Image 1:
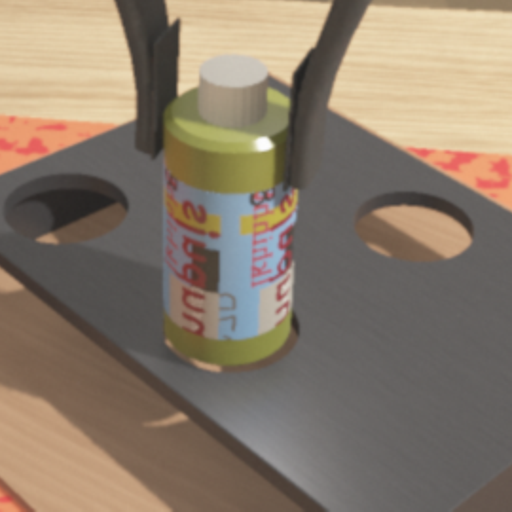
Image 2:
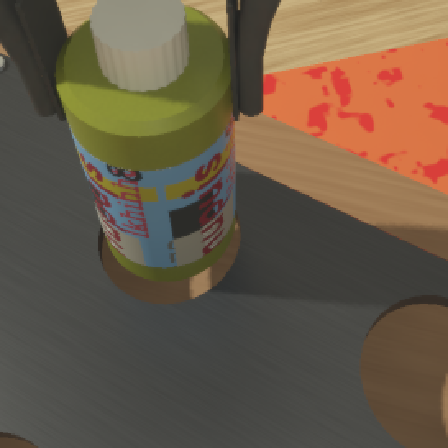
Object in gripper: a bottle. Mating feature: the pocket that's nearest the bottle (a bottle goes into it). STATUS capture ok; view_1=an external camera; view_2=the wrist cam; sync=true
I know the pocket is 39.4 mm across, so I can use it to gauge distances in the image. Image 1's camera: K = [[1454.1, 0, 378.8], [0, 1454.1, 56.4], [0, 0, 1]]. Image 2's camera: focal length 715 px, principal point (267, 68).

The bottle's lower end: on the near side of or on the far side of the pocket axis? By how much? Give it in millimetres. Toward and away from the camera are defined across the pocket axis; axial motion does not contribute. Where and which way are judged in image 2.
2.8 mm to the far side
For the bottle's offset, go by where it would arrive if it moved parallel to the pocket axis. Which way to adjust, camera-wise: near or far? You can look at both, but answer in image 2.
Near.
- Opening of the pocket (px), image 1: (231, 326)
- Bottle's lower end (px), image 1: (227, 329)
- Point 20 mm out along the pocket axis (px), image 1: (234, 270)
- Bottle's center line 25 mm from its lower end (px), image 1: (228, 258)
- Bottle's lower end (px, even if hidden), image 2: (171, 222)
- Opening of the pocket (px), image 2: (169, 234)
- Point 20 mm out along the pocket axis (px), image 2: (162, 199)
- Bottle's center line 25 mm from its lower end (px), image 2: (164, 177)
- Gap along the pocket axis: 1.2 mm
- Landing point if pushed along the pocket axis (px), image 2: (171, 224)
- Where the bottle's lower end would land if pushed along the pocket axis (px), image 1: (227, 332)
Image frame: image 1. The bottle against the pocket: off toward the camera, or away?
toward the camera
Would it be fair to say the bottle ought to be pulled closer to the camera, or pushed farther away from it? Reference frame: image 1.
pushed
